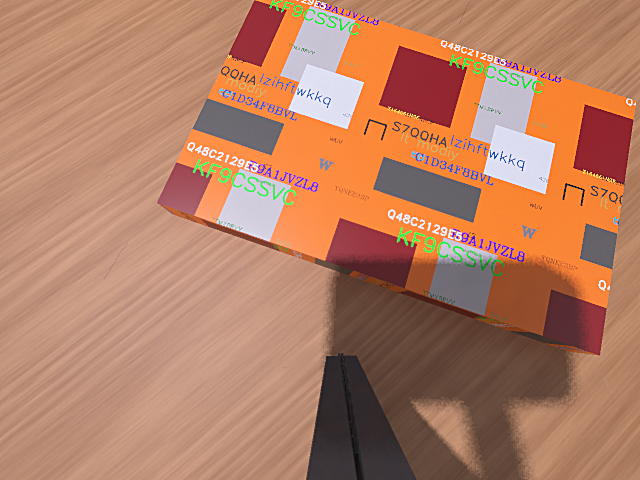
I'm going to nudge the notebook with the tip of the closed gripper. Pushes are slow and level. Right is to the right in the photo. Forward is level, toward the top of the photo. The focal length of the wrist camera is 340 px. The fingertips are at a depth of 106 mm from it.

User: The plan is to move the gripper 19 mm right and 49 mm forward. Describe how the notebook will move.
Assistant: It slides along with almost no turn.

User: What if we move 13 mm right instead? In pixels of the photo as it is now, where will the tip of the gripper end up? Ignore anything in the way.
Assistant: [380, 372]

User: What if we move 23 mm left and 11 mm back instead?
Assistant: [263, 410]
